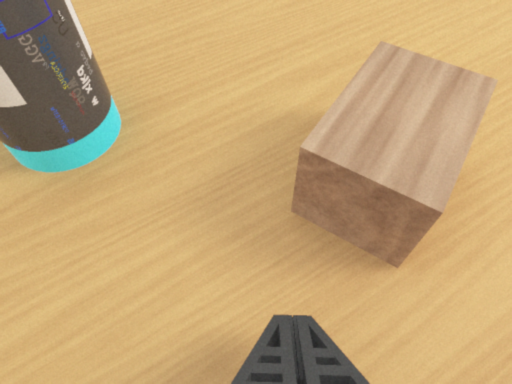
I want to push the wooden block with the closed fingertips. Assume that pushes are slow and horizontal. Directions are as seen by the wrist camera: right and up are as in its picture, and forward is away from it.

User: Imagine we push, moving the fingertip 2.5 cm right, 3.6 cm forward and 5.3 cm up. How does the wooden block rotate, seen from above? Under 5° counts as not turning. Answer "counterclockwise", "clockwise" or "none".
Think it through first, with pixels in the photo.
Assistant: The push goes from (291, 326) to (343, 169).
In the photo, it goes mostly up.
The center of mass is at (389, 149). Projected to the push's height, it's at (385, 157).
The push's line passes left of the center of mass.
Pushing up, left of the center of mass, turns it clockwise.
Answer: clockwise

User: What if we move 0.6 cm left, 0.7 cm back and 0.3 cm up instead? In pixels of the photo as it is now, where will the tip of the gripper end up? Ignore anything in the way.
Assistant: (272, 325)

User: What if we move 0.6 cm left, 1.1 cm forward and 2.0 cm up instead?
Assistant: (272, 258)

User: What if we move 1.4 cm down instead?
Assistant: (292, 371)

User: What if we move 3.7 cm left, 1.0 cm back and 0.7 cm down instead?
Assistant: (169, 360)
